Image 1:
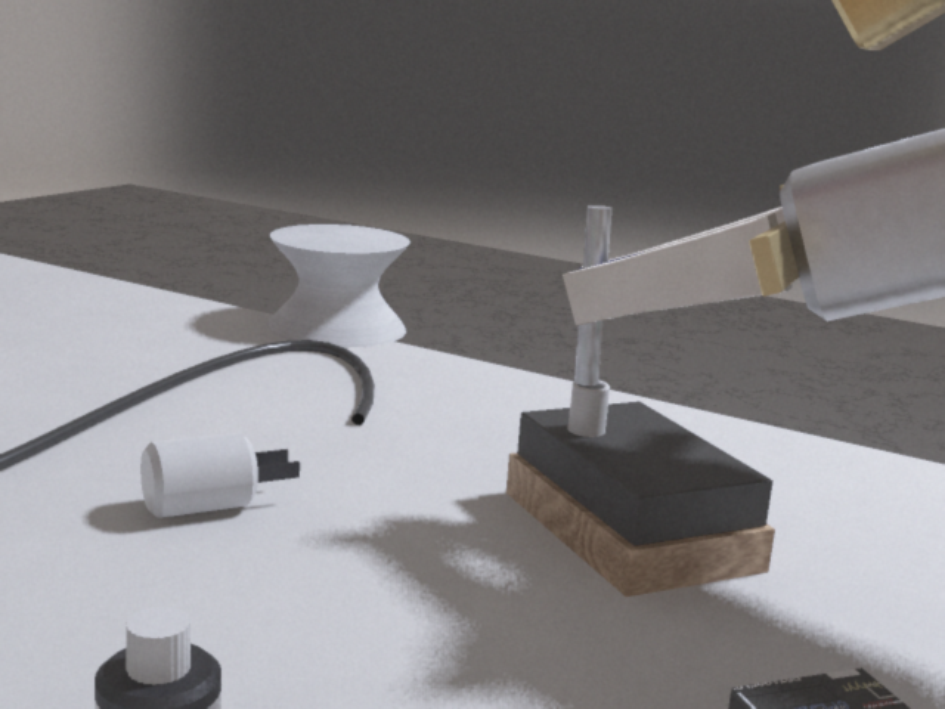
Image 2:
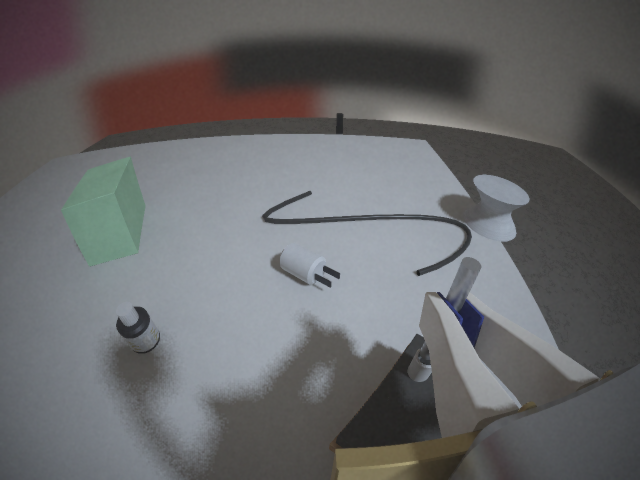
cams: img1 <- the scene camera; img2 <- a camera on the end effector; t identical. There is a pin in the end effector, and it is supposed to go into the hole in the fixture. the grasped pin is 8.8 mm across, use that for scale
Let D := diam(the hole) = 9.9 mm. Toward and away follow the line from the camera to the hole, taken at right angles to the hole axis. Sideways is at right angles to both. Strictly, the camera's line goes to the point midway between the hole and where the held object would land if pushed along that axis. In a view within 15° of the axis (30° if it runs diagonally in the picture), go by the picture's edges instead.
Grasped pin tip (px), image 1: [586, 382]
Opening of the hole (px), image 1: [591, 384]
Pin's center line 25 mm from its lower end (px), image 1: [591, 316]
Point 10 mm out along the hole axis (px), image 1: [593, 358]
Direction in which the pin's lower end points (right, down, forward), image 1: [-0.05, 0.97, 0.24]
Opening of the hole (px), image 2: [427, 356]
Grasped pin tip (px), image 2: [427, 353]
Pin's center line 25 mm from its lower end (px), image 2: [442, 325]
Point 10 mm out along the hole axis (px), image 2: [432, 347]
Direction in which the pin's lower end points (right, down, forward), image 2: [-0.03, 0.83, 0.56]
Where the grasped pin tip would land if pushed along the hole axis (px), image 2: [426, 353]
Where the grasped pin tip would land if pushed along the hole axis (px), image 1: [586, 383]
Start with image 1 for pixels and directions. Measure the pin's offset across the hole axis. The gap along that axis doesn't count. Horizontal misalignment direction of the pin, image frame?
left
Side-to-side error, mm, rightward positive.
-1.9 mm
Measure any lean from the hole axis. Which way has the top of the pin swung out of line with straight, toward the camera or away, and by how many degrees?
Away from the camera, 3°
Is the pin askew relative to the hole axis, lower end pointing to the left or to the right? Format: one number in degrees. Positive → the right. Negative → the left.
1
